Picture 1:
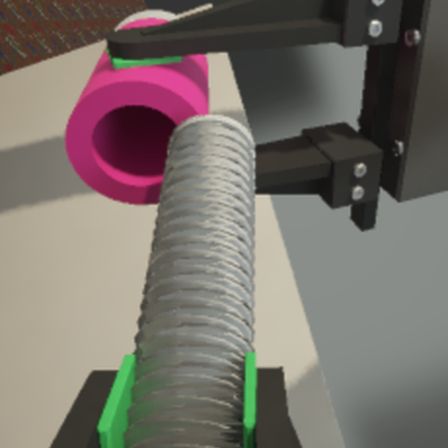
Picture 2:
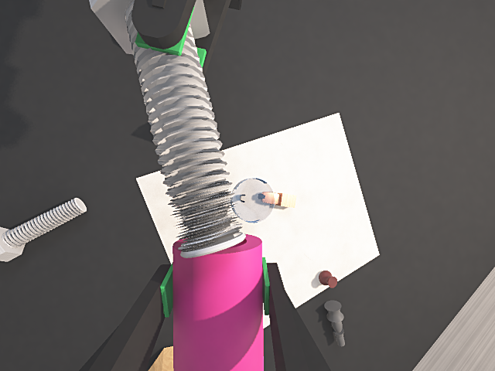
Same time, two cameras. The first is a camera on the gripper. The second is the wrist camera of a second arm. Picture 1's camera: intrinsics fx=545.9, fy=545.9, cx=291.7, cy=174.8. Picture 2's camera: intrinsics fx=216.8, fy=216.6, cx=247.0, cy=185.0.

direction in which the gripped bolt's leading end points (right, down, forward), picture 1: [-0.05, -0.70, 0.71]

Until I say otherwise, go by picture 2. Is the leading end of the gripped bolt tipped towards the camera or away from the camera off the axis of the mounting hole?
towards
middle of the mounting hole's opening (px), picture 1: x=138, y=146
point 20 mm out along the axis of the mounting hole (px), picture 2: x=218, y=187
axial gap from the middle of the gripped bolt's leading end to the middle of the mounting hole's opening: 2.4 mm

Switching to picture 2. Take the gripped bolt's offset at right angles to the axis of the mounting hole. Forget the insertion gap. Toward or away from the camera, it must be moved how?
Away from the camera
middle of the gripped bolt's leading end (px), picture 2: x=214, y=246
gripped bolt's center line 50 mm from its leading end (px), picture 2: x=175, y=89
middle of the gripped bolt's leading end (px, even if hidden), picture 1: x=212, y=145
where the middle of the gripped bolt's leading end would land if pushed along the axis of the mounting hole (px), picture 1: x=212, y=141
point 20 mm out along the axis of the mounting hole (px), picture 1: x=128, y=193
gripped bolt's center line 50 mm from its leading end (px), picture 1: x=195, y=347
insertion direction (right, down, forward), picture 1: [-0.13, -0.51, 0.85]
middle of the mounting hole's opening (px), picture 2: x=218, y=241
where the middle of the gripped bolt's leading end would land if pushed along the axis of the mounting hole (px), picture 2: x=214, y=255
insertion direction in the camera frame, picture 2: [0.01, 1.00, -0.01]

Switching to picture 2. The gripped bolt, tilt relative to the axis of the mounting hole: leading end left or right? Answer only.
right

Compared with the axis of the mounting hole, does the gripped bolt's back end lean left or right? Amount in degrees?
left, 14°

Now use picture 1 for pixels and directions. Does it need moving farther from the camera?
Yes.

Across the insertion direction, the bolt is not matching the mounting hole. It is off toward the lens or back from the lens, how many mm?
Toward the lens, 3.6 mm.
